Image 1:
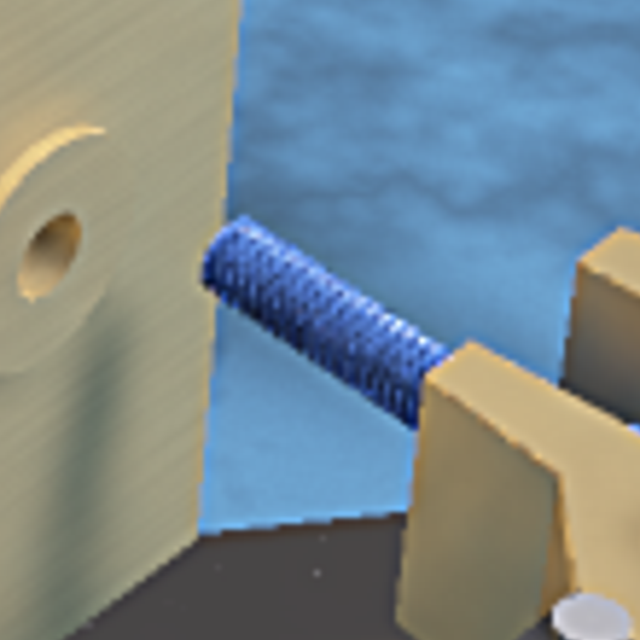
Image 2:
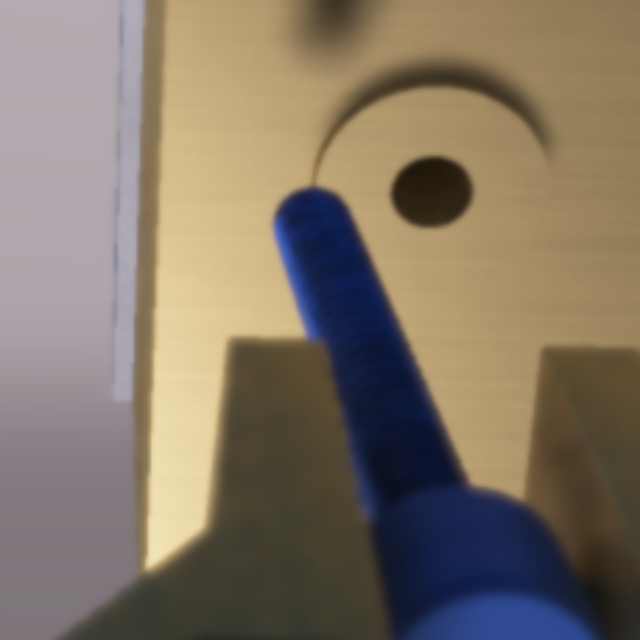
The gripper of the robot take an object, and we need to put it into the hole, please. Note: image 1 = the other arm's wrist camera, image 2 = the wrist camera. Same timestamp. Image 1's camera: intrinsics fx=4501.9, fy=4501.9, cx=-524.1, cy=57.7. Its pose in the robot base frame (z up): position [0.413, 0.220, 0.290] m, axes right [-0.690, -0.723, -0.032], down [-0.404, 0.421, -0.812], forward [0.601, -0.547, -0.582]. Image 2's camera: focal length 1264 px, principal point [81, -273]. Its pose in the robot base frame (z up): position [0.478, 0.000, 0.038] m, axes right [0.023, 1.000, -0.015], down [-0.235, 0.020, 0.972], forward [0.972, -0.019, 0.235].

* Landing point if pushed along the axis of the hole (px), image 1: [147, 210]
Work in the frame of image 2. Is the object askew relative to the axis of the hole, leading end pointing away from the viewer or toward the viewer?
Away
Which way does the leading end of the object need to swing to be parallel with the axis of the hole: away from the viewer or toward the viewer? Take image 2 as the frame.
Toward
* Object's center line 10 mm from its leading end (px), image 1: [335, 326]
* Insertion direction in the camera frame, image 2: [0.02, -0.23, 0.97]
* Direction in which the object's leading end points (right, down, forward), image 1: [-0.65, -0.48, 0.59]
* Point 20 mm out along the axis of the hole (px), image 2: [509, 378]
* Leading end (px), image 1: [226, 252]
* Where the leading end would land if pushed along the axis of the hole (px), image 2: [297, 166]
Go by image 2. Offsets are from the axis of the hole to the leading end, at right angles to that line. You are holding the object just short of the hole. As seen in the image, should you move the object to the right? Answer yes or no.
Yes
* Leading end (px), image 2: [311, 220]
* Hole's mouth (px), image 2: [431, 192]
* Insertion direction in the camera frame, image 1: [-0.69, -0.40, 0.60]
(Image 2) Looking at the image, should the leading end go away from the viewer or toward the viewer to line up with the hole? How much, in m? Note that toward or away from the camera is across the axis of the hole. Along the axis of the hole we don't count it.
0.0055 m away
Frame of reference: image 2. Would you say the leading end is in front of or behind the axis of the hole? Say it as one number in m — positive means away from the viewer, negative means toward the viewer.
-0.0055
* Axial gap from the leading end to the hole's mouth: 0.0070 m
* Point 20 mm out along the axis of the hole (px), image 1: [280, 385]
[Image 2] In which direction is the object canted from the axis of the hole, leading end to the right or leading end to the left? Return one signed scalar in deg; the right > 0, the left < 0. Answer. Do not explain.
-4
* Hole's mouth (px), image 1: [49, 255]
